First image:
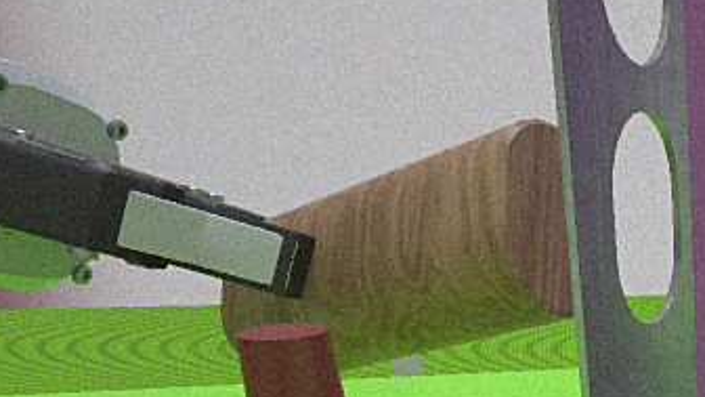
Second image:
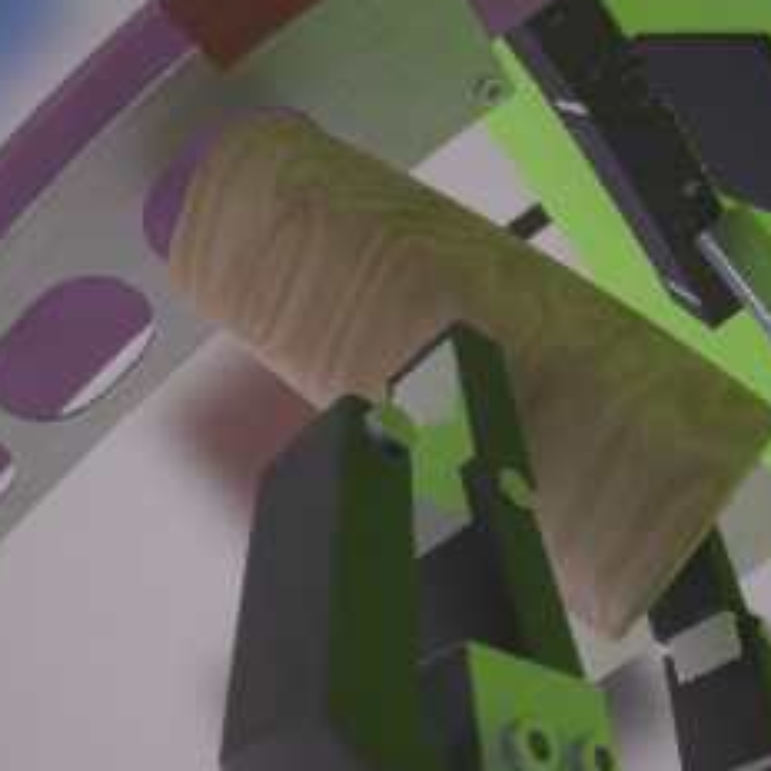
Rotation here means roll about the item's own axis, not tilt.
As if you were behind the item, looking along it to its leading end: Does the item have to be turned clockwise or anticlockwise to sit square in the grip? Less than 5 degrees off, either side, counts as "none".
Clockwise
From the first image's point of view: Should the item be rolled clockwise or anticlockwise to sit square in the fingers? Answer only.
Anticlockwise
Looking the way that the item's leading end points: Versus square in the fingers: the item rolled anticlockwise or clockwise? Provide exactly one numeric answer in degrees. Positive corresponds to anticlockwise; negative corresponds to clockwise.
+16
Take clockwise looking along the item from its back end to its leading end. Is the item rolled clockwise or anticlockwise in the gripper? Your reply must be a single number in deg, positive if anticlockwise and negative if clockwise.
+16
